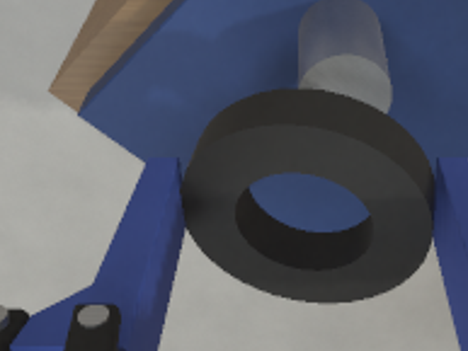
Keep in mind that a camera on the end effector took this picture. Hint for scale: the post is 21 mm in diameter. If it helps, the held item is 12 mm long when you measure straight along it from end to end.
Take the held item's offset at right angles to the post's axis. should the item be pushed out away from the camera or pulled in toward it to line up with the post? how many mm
pulled in toward the camera, 15 mm
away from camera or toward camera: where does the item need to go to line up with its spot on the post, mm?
toward camera, 15 mm
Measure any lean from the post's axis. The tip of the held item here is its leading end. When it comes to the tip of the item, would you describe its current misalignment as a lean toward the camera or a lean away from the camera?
Toward
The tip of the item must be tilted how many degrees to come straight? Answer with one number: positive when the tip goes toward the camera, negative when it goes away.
-5.3°
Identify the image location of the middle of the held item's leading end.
(312, 186)
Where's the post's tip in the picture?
(344, 97)
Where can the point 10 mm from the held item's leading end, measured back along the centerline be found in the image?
(304, 219)
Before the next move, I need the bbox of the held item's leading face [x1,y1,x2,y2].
[194, 87, 435, 265]
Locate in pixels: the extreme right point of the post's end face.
(392, 94)
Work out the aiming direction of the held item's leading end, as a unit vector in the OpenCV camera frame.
[0.17, -0.71, 0.68]
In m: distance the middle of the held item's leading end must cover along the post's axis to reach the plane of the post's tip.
0.012 m
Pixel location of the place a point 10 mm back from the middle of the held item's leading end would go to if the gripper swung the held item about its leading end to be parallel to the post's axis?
(312, 216)
